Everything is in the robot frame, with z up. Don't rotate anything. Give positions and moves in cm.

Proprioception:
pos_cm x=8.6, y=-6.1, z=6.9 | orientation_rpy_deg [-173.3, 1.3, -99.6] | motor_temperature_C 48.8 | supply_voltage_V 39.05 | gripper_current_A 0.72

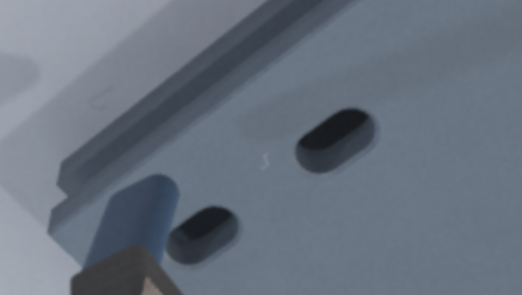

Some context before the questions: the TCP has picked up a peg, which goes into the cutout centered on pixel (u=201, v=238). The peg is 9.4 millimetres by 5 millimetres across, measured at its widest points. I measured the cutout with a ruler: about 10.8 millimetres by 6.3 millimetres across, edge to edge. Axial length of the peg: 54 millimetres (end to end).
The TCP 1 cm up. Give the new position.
x=8.6, y=-6.1, z=7.9
